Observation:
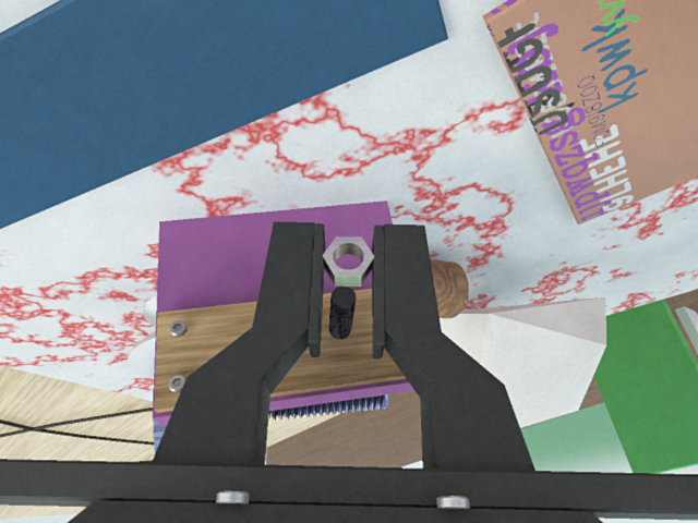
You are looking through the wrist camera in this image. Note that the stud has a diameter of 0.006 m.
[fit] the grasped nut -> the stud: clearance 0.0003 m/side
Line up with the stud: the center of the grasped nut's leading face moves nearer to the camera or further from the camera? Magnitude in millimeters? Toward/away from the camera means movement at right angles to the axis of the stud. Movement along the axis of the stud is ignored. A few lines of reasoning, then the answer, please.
Leading end at (348, 267), stud at (343, 296)
Gap along the axis ≈ 7.6 mm
Pushed straight on, it lands at (346, 283)
Its miss has a component of 12.9 px further from the camera
Scale that way ≈ 3.81 px/mm
Offset = 12.9 / 3.81 = 3.4 mm
Answer: 3.4 mm nearer
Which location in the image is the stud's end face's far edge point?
(344, 285)
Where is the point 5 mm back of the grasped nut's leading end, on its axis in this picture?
(348, 256)
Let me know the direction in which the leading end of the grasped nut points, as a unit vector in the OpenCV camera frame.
[-0.01, 0.48, 0.88]
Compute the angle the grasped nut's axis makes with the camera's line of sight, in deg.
28
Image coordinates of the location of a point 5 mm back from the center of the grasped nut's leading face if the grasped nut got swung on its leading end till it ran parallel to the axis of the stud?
(349, 255)
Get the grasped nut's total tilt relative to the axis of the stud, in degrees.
3
